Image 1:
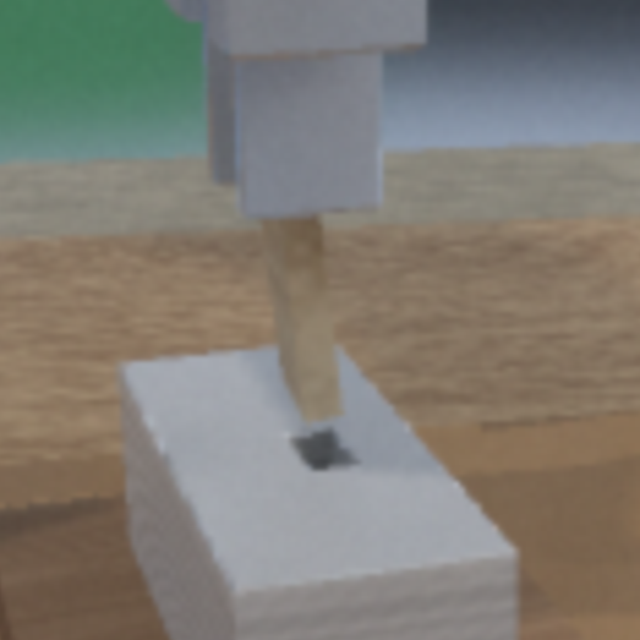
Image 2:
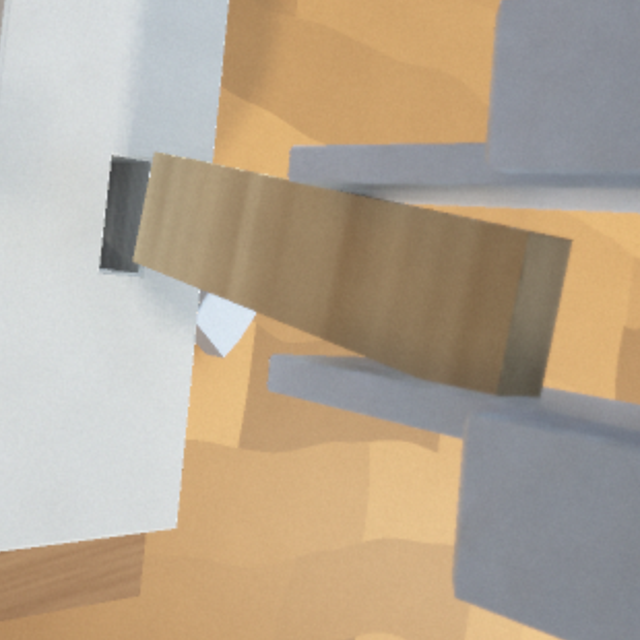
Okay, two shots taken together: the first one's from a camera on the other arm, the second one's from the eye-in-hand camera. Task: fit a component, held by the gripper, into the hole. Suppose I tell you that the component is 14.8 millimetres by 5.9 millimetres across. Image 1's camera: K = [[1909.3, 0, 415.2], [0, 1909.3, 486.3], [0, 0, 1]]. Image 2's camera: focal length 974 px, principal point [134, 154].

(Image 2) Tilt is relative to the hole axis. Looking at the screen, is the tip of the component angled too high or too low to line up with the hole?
Too high
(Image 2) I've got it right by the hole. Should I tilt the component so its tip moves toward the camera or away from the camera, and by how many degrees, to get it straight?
Tip toward the camera, 7.1°
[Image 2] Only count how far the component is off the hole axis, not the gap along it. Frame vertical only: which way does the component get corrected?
Toward the bottom
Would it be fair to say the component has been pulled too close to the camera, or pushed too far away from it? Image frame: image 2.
pulled
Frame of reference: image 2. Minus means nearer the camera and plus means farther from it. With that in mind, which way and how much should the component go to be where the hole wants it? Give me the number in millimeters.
+0.7 mm
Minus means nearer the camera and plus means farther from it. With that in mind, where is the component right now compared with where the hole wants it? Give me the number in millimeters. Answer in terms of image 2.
-0.7 mm
